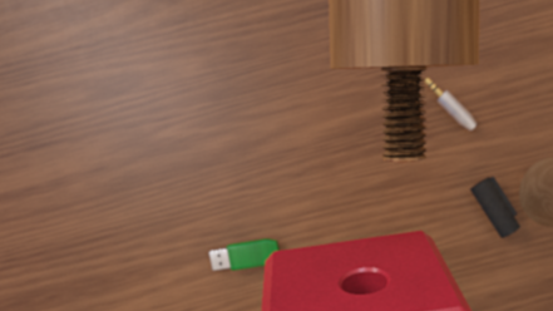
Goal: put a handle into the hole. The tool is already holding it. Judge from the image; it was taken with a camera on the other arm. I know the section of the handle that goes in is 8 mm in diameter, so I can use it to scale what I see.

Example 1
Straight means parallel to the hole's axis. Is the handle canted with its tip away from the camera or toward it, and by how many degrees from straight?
Tip toward the camera, 10°

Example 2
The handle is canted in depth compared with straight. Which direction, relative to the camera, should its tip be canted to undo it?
Away from the camera

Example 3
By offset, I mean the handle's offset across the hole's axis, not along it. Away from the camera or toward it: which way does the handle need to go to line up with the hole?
toward

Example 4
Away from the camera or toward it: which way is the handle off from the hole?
away

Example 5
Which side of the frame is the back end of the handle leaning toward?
Right

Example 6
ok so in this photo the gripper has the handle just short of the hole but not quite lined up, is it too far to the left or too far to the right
too far to the right

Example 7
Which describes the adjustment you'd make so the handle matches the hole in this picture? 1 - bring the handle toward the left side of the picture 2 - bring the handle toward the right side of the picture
1

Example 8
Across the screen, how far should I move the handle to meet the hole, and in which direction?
9.1 mm to the left
